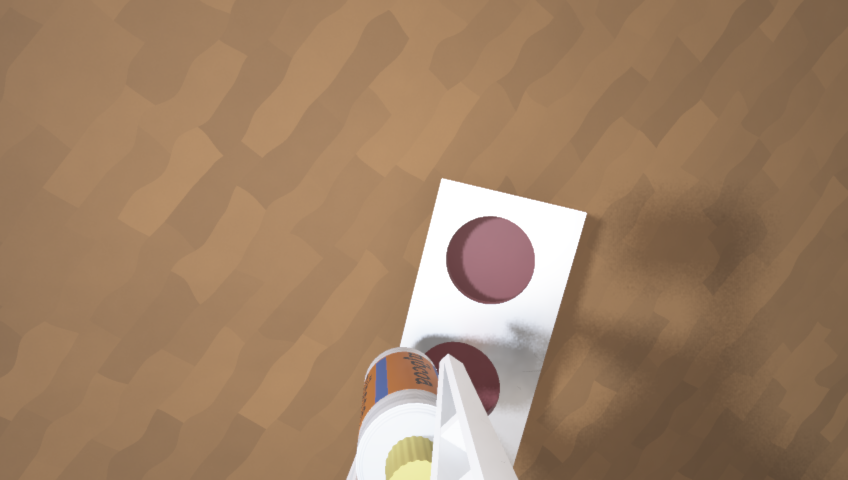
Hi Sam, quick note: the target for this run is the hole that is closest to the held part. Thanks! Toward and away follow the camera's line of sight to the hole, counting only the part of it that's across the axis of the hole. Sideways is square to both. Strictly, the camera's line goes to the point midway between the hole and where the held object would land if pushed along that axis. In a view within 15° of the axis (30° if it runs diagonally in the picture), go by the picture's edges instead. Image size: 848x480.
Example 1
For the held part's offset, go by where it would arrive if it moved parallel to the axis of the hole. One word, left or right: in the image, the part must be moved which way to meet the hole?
right
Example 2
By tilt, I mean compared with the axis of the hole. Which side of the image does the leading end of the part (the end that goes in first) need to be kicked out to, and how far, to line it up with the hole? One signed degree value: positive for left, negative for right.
-15.4°
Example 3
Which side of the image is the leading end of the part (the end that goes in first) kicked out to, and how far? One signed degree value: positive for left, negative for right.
15.4°
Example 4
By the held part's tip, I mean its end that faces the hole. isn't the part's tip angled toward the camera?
no
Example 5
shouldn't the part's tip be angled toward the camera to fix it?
yes
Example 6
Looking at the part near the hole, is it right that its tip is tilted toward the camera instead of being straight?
No
